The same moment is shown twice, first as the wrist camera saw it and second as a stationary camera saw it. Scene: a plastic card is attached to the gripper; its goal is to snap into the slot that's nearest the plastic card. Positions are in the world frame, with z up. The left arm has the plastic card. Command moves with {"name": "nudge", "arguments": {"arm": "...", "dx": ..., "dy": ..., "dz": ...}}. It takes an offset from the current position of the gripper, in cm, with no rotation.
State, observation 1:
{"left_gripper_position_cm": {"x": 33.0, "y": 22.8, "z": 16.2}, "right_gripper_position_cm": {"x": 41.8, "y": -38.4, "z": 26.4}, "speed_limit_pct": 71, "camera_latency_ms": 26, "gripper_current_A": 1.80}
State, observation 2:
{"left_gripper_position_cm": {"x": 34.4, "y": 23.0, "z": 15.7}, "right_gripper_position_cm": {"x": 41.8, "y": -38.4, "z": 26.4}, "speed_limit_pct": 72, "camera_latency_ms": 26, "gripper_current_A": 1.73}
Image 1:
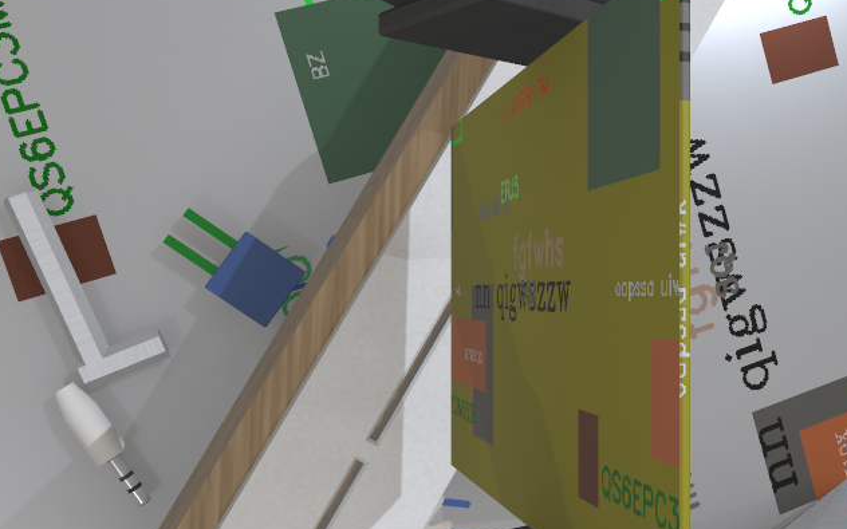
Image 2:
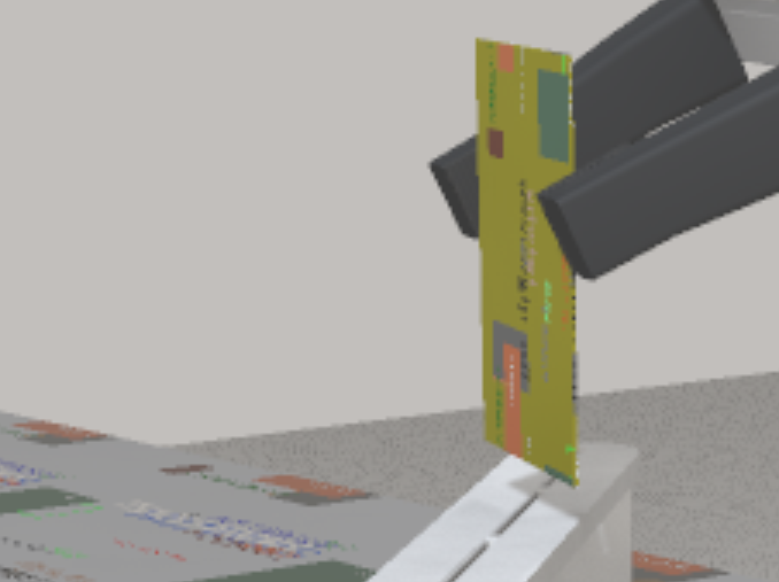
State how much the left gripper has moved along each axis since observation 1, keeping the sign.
{"x": 1.4, "y": 0.2, "z": -0.5}
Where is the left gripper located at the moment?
{"x": 34.4, "y": 23.0, "z": 15.7}
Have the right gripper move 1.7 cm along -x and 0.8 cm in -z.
{"name": "nudge", "arguments": {"arm": "right", "dx": -1.7, "dy": 0.0, "dz": -0.8}}
